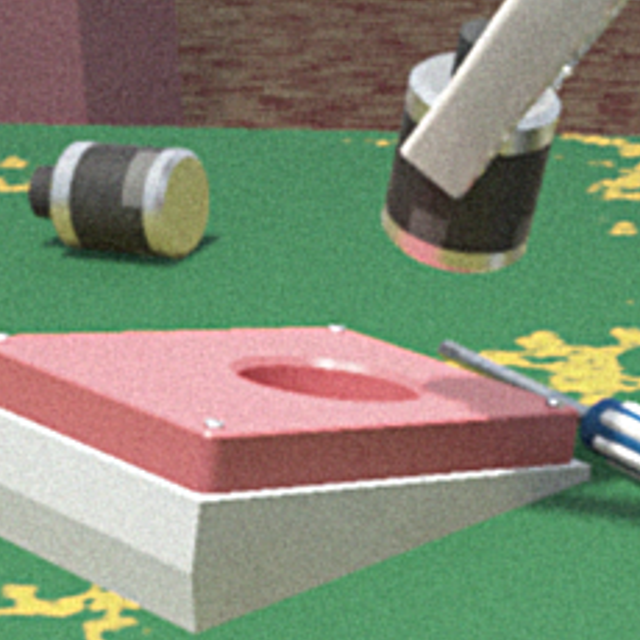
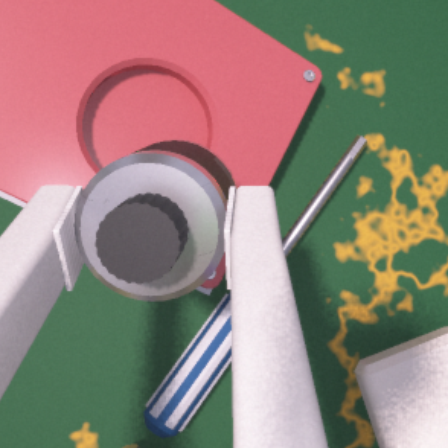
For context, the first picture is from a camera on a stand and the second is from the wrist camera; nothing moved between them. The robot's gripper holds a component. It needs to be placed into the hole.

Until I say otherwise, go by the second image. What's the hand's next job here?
Tilt the component's back end 19 degrees to the right and 11 degrees toward the top of the picture, pivoting on its leading end. Move the component 25 mm toward the top of the picture. Then slide it straight in.
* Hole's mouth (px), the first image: (329, 378)
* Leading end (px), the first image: (452, 237)
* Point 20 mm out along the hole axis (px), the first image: (339, 297)
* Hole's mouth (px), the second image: (150, 127)
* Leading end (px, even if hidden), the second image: (179, 198)
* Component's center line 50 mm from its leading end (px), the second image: (140, 240)
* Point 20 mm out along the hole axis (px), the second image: (159, 119)
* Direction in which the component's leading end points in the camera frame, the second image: [-0.06, -0.15, 0.99]
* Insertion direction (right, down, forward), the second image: [-0.38, 0.03, 0.92]
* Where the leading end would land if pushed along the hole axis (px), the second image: (159, 199)
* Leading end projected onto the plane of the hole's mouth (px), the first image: (431, 396)
